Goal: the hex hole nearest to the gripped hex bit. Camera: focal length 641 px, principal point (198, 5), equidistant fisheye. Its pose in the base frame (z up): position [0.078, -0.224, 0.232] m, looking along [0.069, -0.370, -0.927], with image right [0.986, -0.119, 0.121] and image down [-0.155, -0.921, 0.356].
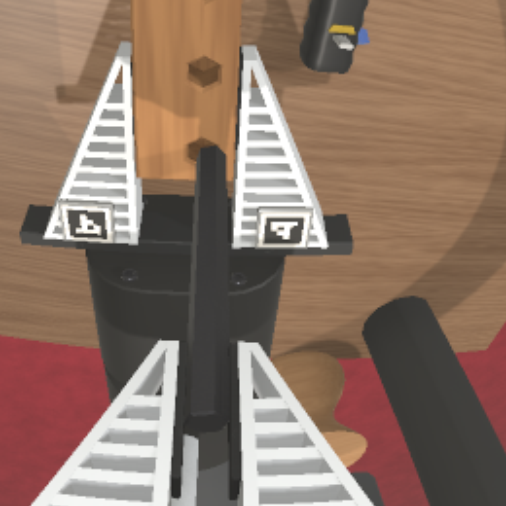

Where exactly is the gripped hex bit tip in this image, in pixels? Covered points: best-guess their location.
(211, 156)
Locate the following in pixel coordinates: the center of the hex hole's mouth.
(201, 153)
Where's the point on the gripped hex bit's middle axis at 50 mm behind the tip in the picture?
(209, 294)
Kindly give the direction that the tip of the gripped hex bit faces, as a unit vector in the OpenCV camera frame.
[0.03, -0.38, 0.92]
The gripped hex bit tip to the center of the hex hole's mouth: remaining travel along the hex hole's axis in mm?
1.1 mm
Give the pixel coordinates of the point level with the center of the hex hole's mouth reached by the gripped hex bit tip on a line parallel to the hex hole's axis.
(211, 153)
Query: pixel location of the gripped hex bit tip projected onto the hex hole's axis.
(201, 155)
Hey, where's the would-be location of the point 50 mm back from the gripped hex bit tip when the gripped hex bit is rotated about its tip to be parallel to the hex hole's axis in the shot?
(209, 294)
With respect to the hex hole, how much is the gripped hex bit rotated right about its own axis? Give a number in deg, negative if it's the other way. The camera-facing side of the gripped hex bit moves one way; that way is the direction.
16
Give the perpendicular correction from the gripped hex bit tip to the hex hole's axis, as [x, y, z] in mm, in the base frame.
[-2.6, 0.4, -0.4]
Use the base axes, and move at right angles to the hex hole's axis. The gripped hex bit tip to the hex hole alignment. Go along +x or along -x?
-x
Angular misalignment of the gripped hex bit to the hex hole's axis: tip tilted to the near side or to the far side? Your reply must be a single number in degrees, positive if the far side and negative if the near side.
0
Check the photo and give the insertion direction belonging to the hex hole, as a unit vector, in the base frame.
[0.15, 0.00, -0.99]
